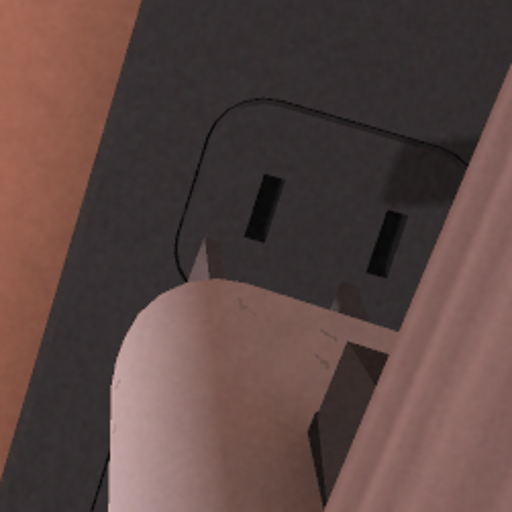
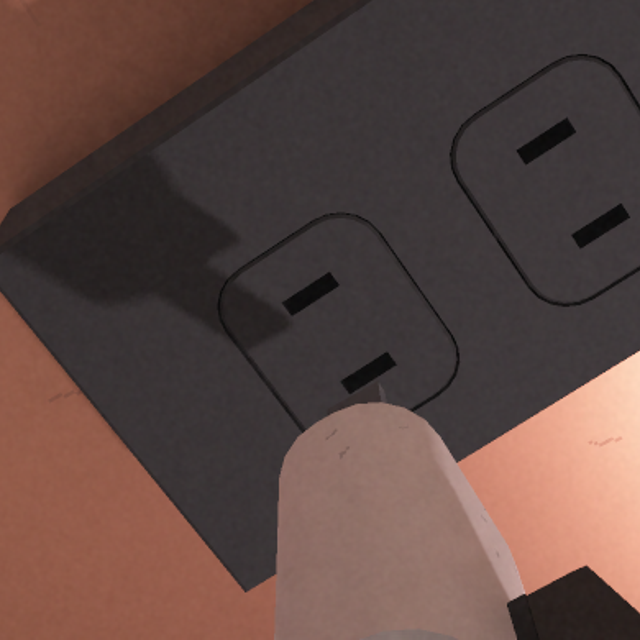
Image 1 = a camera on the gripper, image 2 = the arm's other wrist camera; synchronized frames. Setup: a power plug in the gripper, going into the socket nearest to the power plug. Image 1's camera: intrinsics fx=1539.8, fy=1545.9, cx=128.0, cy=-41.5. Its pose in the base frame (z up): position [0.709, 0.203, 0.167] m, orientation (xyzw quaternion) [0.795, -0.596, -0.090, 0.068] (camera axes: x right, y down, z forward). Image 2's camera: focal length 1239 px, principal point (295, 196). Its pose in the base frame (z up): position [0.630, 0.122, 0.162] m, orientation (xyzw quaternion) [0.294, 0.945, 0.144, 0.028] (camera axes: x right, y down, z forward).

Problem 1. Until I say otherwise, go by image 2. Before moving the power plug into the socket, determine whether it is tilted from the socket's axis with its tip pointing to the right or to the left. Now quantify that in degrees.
Right, 1.3°
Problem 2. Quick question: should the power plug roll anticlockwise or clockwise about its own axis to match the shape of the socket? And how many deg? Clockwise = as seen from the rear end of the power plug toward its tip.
Anticlockwise, 3.1°
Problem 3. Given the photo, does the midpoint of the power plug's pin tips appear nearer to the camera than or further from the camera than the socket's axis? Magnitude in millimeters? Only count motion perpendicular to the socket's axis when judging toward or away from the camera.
Further, 5.8 mm
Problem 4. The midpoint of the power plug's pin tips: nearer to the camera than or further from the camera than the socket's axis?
Further
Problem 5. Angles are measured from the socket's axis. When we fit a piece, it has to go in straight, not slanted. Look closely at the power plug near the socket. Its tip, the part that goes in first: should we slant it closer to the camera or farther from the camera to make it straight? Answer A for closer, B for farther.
A
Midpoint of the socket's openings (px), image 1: (325, 226)
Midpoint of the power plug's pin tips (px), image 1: (268, 291)
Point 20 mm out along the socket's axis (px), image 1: (340, 315)
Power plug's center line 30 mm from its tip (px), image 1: (306, 486)
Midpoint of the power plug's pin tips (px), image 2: (385, 446)
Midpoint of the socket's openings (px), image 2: (339, 334)
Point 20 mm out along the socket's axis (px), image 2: (352, 408)
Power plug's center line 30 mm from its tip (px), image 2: (410, 598)
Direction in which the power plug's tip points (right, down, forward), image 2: [0.00, -0.24, 0.97]
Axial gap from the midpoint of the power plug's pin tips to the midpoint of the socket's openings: 18.9 mm
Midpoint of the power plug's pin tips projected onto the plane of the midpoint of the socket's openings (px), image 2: (370, 372)
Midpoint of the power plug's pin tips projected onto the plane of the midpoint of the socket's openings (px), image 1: (263, 210)
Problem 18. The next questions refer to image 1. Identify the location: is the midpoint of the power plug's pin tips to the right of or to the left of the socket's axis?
Left
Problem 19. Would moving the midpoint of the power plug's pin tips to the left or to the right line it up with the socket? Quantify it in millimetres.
Right, 6.0 mm
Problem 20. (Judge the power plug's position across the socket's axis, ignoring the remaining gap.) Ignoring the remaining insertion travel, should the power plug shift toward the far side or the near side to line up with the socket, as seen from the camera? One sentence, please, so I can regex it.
It should shift toward the far side.
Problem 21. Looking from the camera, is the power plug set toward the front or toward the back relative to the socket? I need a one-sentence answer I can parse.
It is set toward the front.
